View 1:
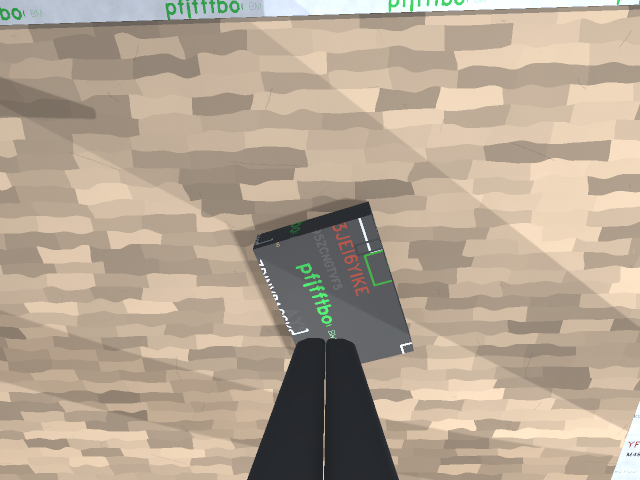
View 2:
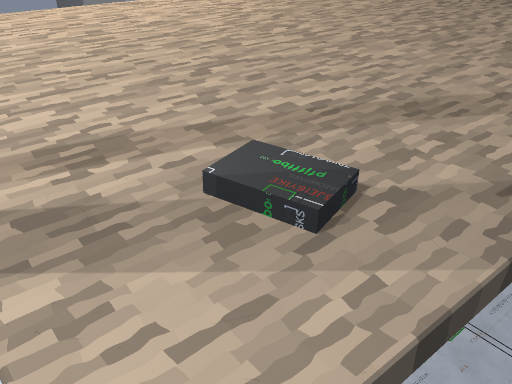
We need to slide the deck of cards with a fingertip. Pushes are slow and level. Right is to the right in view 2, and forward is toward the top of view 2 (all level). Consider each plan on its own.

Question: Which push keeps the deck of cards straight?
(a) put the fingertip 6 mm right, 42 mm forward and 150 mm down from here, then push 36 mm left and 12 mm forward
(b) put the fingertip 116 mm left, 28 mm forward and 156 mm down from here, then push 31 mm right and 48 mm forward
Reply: (a)

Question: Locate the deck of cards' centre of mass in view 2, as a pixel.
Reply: (280, 181)

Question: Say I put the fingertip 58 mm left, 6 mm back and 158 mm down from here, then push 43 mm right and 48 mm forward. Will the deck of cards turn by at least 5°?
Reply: Yes.

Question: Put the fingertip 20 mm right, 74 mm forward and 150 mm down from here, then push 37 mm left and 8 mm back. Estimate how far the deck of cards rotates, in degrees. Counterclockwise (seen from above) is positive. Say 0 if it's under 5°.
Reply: -14

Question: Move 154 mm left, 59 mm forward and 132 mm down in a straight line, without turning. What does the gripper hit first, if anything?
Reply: Nothing

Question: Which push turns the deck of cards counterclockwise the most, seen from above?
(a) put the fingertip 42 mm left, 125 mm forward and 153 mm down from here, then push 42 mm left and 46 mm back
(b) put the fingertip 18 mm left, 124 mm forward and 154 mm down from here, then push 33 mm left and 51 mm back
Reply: (a)

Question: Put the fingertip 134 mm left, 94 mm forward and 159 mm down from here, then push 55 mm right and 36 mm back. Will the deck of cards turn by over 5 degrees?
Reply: Yes

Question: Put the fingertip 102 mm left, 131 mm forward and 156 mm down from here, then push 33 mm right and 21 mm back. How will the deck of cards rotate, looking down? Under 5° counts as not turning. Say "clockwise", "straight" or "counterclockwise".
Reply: clockwise

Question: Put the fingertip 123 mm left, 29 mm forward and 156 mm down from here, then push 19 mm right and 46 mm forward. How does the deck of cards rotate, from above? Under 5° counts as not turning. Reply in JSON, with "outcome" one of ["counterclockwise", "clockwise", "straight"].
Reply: {"outcome": "clockwise"}

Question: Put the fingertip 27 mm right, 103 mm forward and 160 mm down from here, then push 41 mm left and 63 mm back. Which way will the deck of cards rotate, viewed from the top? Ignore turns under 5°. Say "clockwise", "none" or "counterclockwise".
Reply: clockwise
